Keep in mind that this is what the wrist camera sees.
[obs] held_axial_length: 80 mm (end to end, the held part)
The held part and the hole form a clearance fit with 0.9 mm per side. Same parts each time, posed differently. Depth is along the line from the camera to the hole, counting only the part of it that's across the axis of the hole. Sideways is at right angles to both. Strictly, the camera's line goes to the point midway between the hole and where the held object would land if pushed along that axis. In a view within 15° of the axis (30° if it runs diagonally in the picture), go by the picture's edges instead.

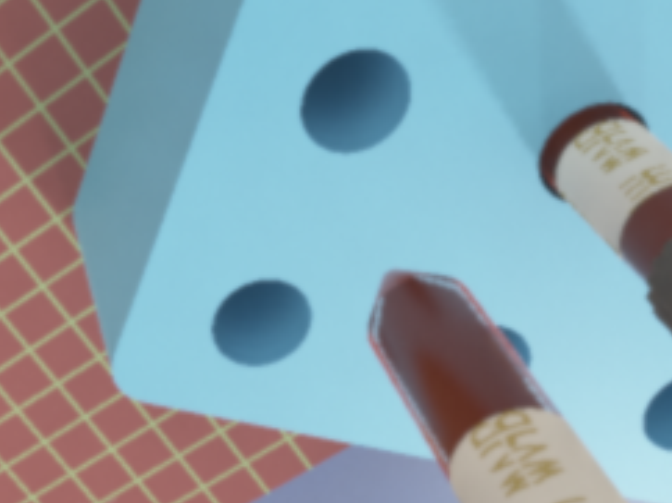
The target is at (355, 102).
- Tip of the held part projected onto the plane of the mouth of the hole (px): (338, 192)

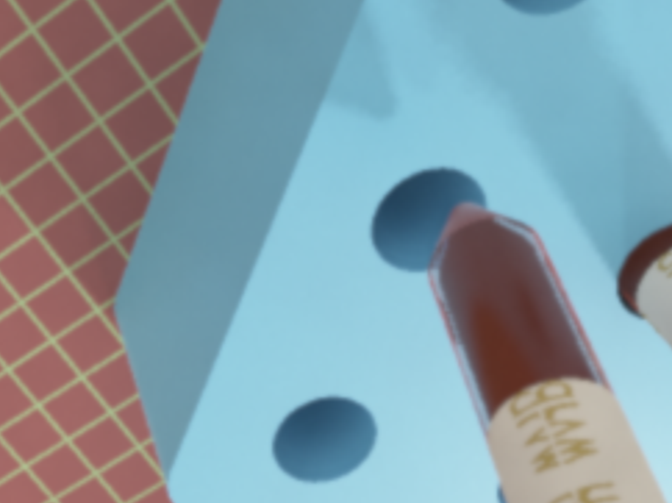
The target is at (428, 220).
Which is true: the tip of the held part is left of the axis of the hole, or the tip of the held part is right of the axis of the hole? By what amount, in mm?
Right, 4 mm
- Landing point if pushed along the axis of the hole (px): (436, 178)

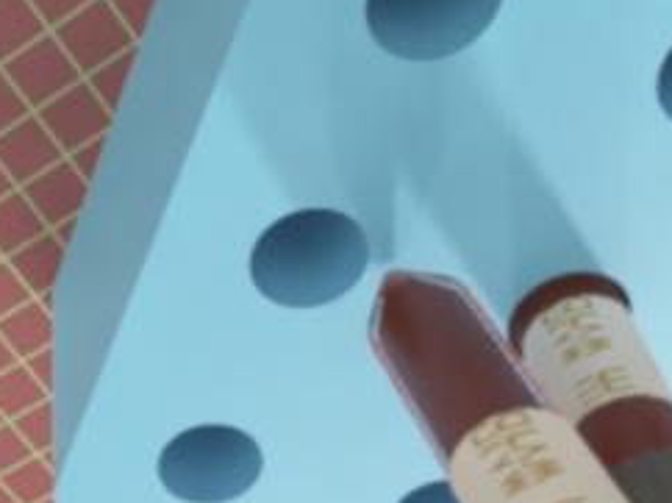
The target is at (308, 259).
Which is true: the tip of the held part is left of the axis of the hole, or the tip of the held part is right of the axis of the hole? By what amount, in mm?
Right, 8 mm
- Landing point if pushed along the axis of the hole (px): (390, 269)

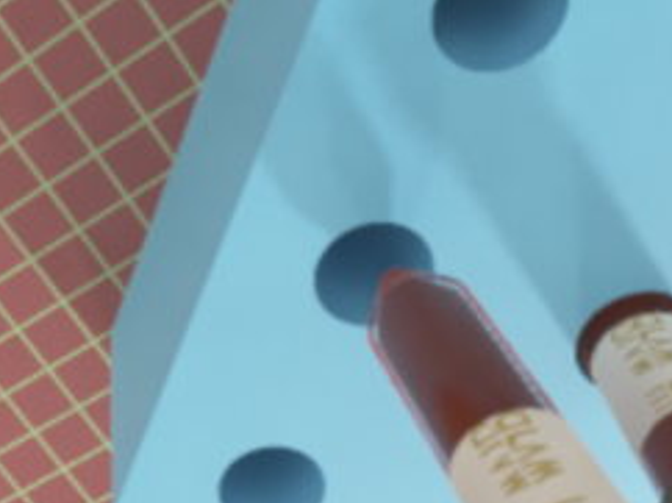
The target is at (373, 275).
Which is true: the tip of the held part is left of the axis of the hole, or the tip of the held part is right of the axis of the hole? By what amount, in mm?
Right, 2 mm
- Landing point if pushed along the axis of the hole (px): (390, 269)

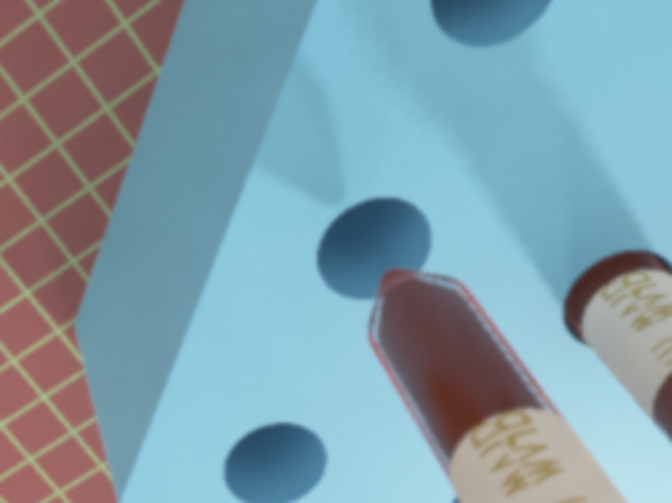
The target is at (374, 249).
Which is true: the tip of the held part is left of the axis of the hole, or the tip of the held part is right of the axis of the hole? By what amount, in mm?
0 mm
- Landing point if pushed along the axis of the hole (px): (374, 249)

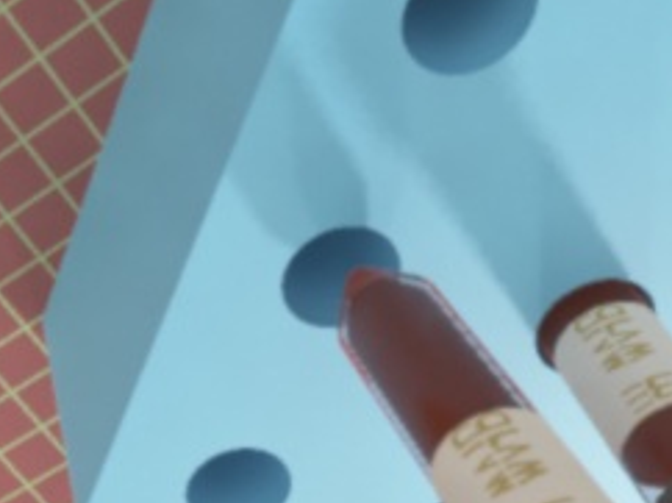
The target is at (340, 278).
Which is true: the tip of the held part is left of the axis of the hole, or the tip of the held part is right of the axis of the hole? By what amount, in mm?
Right, 2 mm
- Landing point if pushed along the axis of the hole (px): (358, 277)

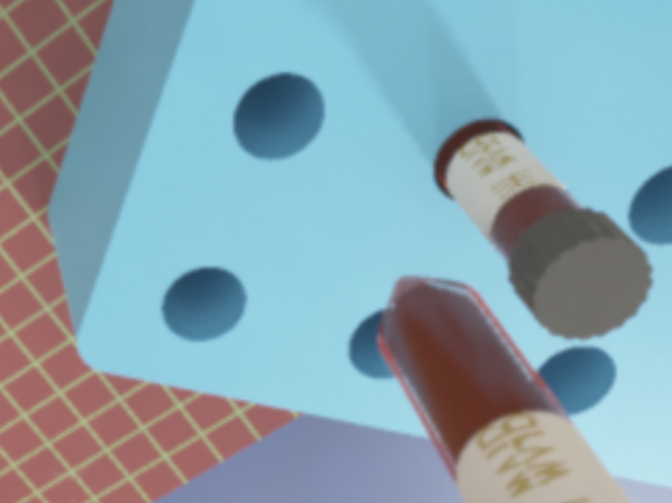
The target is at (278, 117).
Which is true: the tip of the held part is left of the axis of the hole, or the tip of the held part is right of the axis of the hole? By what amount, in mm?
Right, 1 mm
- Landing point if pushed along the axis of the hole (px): (290, 108)

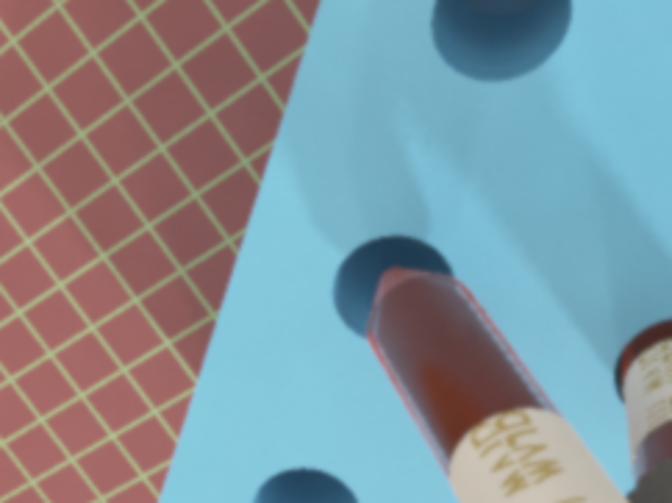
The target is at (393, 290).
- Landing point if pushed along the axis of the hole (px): (394, 277)
